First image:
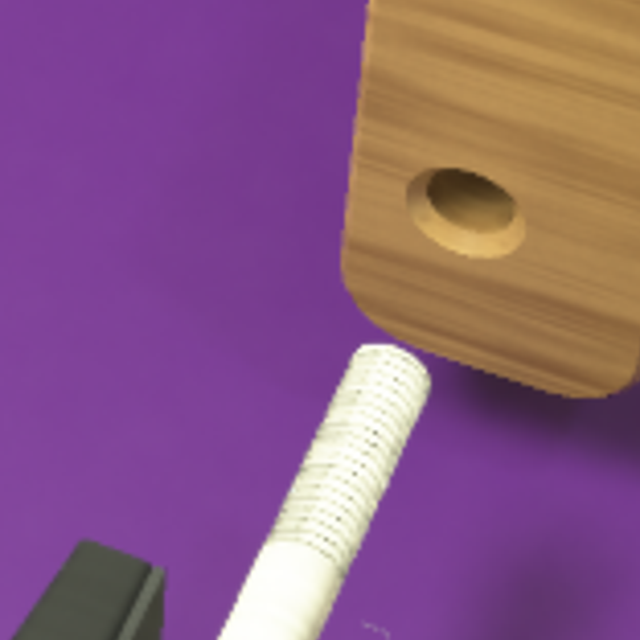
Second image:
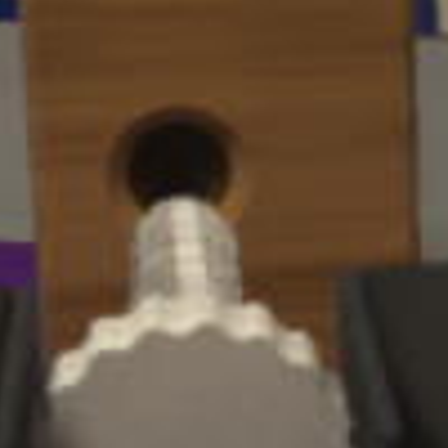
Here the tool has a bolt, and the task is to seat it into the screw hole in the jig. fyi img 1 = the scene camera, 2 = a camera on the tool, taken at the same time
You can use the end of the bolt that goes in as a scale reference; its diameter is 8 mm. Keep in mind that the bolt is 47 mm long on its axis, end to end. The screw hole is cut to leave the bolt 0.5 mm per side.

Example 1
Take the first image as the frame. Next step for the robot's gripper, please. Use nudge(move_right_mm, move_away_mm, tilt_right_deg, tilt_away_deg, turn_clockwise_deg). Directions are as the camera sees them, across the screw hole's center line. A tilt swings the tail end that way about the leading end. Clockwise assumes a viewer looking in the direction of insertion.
nudge(0.0, 0.0, 0, 0, 0)
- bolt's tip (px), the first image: (392, 371)
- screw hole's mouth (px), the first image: (465, 212)
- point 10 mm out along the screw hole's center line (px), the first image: (431, 286)
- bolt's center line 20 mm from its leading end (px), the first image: (317, 533)
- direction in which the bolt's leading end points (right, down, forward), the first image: [0.41, -0.67, 0.62]
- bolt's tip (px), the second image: (183, 247)
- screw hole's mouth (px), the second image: (179, 177)
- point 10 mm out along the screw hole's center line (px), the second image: (180, 208)
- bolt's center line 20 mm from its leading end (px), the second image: (187, 331)
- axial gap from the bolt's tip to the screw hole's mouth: 21.2 mm
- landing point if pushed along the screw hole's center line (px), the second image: (179, 177)
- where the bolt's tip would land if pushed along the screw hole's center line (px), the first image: (465, 212)
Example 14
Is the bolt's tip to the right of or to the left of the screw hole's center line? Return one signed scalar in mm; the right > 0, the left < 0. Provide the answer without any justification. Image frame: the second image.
0.0
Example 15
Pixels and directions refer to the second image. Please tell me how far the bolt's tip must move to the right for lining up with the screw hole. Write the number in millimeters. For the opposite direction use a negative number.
0.0
